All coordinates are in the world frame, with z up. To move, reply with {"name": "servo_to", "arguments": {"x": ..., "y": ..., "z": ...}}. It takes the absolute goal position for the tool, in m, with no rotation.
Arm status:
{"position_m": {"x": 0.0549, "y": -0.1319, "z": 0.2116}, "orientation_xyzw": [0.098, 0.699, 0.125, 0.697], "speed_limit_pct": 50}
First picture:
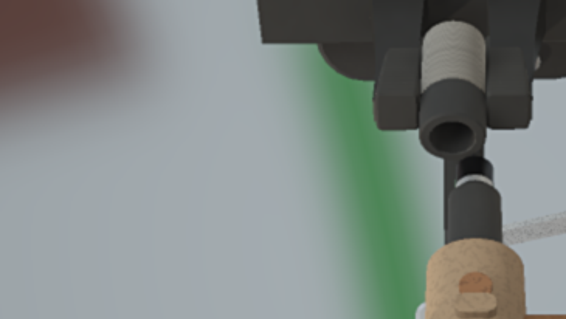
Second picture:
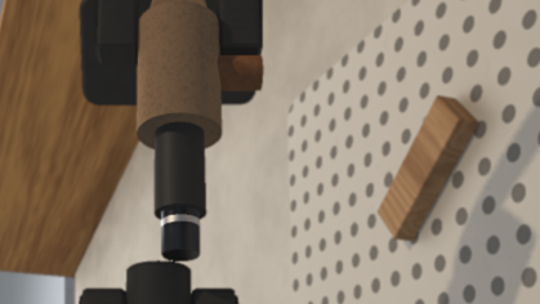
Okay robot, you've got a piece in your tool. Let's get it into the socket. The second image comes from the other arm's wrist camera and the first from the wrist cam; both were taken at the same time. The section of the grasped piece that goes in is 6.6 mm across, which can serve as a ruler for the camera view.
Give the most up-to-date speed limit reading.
50%
